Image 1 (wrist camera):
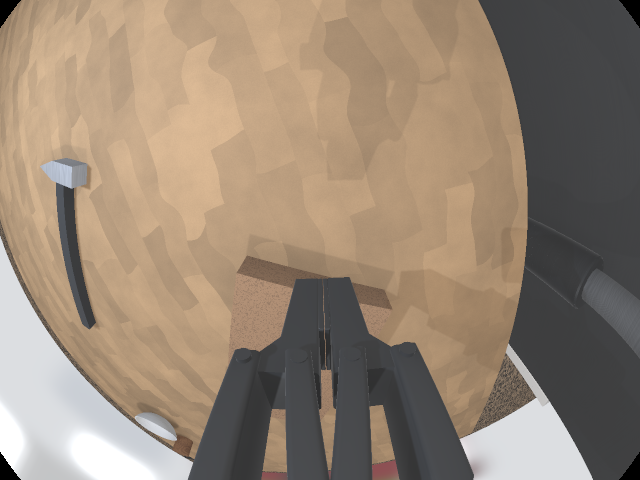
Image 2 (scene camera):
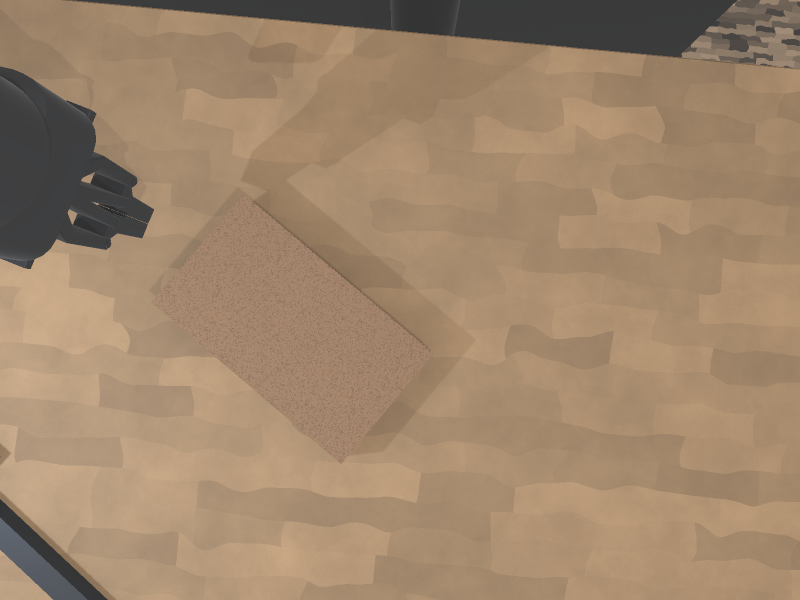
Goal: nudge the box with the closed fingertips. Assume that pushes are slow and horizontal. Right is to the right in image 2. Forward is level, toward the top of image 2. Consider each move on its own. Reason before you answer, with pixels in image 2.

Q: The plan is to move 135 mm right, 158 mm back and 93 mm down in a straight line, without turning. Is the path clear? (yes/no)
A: Path of the gripper's tip: (134, 218) to (335, 416)
Height above the table: 77 mm to -16 mm
After 121 mm, a finger hits the box at (239, 327).
Answer: no

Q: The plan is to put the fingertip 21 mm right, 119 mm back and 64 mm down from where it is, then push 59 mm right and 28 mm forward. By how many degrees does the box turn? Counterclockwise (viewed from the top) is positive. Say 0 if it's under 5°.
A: Center of mass: (295, 327)
Path: (193, 375) to (264, 342)
The line of the push goes through the center of mass.
That leaves almost no lever to turn it.
Answer: 0

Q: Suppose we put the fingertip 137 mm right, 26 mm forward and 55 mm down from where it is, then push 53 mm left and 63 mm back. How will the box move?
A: Center of mass: (295, 327)
Path: (333, 199) to (267, 276)
Looking along the push, its line passes 43 mm right of the center of mass.
Pushing on the right turns it counterclockwise.
Answer: It slides, and turns counterclockwise by about 20° (seen from above).

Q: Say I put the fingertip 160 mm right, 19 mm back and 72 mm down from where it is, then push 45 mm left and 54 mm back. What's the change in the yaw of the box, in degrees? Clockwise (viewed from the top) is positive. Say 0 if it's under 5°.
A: Center of mass: (295, 327)
Path: (362, 255) to (308, 319)
Looking along the push, its line passes 3 mm left of the center of mass.
That leaves almost no lever to turn it.
Answer: 0

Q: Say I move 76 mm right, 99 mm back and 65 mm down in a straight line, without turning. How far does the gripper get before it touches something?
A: Path of the gripper's tip: (134, 218) to (260, 351)
Height above the table: 77 mm to 12 mm
After 108 mm, a finger hits the box at (245, 329).
Answer: About 108 mm

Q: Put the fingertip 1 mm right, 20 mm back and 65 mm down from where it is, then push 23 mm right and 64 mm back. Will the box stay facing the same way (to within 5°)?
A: Center of mass: (295, 327)
Path: (172, 256) to (198, 333)
Looking along the push, its line passes 78 mm right of the center of mass.
Pushing on the right turns it counterclockwise.
Answer: No
